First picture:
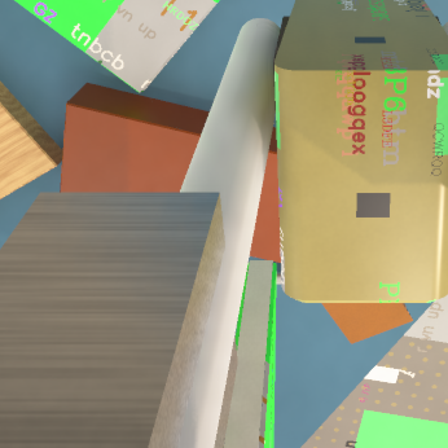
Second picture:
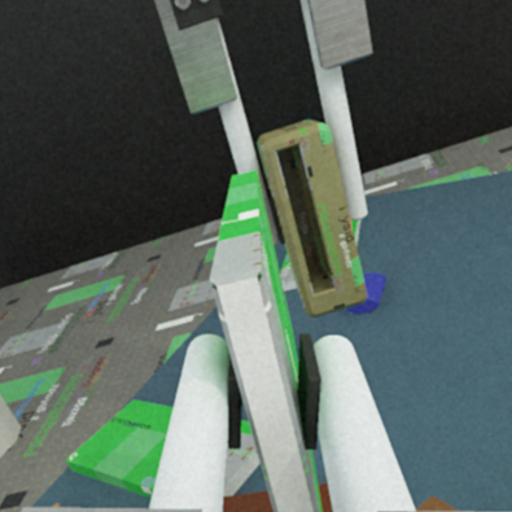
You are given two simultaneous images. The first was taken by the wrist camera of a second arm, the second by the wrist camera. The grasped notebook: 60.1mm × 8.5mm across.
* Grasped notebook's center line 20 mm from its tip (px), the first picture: [252, 408]
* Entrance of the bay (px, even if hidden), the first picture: [341, 198]
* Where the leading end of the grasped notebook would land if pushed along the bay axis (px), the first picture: [245, 200]
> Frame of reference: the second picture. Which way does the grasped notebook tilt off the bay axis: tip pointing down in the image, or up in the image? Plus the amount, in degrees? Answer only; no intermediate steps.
1° up
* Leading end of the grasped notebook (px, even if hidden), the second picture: [264, 257]
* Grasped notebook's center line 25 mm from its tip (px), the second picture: [265, 277]
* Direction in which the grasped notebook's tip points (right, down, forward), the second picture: [0.01, -0.43, 0.90]
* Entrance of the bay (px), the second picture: [307, 223]
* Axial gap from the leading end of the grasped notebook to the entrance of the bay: 36.5 mm
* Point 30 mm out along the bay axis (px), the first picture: [341, 314]
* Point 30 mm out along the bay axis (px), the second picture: [317, 239]
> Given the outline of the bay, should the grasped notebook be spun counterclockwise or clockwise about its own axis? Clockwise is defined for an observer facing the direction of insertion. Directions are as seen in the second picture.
Counterclockwise
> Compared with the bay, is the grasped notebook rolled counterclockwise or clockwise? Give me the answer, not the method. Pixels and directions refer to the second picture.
Clockwise
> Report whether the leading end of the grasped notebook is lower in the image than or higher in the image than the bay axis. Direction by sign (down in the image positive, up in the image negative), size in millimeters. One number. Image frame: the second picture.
5.1
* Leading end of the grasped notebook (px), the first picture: [252, 340]
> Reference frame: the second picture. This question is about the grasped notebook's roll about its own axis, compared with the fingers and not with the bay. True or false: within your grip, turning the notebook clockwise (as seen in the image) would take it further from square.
False
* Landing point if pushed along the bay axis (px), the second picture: [258, 236]
